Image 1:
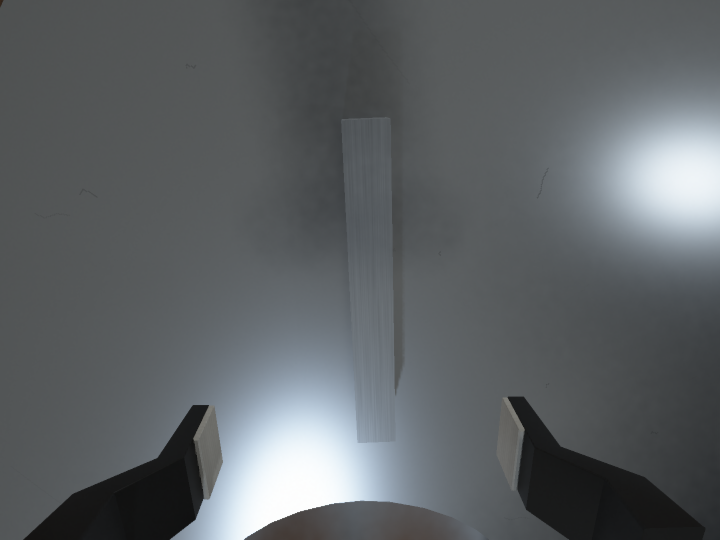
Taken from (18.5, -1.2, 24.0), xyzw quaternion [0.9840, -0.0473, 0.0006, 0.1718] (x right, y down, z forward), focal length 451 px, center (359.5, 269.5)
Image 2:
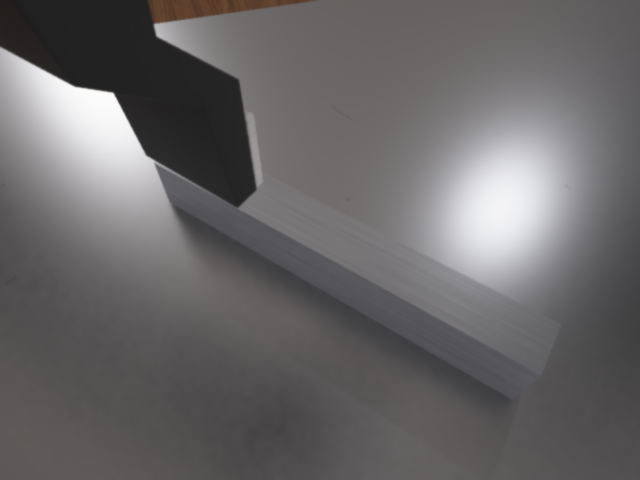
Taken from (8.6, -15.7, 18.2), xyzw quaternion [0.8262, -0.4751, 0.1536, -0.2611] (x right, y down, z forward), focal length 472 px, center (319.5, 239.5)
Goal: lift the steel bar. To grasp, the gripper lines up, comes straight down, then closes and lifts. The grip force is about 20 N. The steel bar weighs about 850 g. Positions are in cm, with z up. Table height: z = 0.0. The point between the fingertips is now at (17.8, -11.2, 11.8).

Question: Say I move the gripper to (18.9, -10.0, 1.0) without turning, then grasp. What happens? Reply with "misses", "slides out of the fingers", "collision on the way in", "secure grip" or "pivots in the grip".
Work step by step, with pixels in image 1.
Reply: Open fingertips: (289, 279) and (458, 275)
Their height above the table: 1.0 cm
Way in: clear.
The fingers overlap it by 1.7 cm from their tips.
Width at the pads: 2.1 cm
Once gripped, the pads press on it head-on.
Weight: about 850 g
Center of mass: (370, 291), 0.7 cm horizontally from the middle of where it's gripped
The pads can hold that.
Answer: secure grip

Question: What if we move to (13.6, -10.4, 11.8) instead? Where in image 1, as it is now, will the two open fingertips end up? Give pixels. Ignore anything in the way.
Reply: (84, 424) and (368, 417)

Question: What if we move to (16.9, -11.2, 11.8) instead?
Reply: (191, 436) and (471, 428)

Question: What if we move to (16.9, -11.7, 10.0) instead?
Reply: (212, 414) and (460, 407)

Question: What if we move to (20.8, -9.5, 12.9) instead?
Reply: (300, 403) and (613, 395)

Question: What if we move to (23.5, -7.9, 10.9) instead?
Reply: (383, 315) and (668, 307)

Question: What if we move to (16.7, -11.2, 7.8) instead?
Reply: (218, 370) and (441, 364)

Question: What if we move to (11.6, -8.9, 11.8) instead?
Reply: (9, 392) and (303, 384)
